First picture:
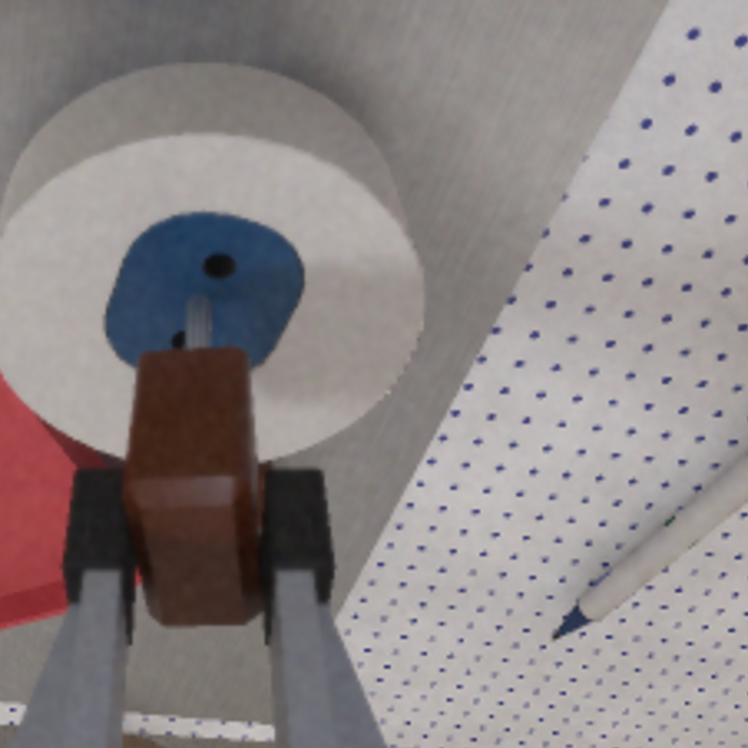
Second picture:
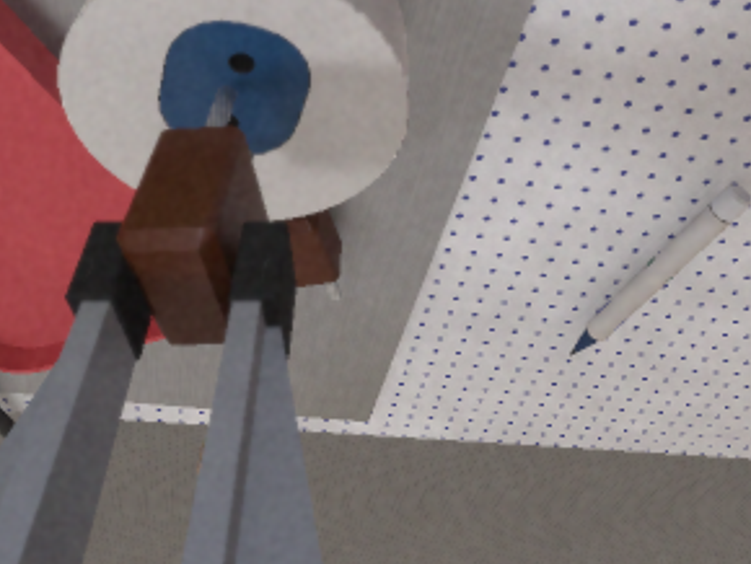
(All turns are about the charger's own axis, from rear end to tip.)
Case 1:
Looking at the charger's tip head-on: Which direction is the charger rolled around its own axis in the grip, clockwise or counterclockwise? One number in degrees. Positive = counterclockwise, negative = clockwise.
-5

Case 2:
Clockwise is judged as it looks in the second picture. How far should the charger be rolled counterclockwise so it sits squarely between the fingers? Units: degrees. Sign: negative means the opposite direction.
-5
